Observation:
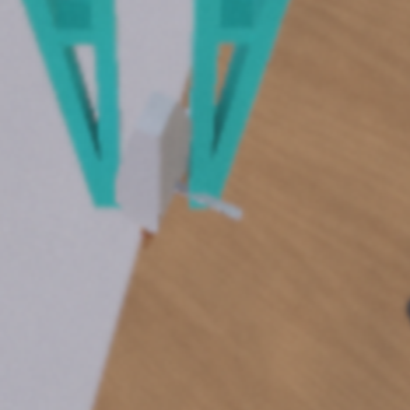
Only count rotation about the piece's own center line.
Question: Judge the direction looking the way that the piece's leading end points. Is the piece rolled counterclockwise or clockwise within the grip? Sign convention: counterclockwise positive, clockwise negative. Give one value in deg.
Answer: -26
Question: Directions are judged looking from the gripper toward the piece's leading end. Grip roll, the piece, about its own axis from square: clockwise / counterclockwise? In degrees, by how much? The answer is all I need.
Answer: 26° clockwise
